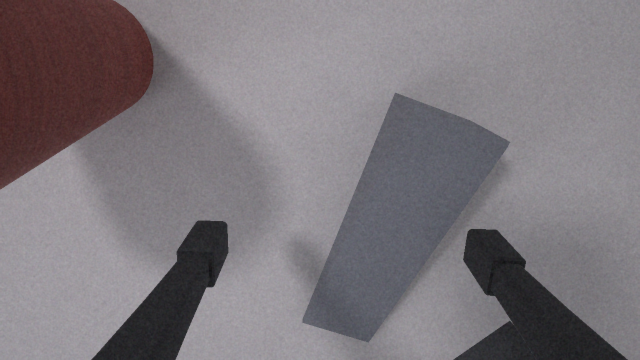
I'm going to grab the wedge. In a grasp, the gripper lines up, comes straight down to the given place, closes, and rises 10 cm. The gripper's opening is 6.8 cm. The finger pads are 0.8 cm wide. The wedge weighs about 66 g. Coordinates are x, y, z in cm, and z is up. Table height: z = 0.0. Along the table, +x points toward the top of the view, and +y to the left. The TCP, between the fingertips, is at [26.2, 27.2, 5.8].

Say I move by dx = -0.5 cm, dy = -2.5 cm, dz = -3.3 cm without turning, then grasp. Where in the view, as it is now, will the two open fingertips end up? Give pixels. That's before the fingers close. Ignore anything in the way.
[315, 210] and [501, 216]

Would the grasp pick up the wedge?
No.

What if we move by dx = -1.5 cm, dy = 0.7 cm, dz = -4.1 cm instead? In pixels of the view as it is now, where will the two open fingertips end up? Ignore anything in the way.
[234, 225] and [408, 230]

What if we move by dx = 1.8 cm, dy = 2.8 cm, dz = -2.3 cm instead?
[150, 155] and [360, 162]
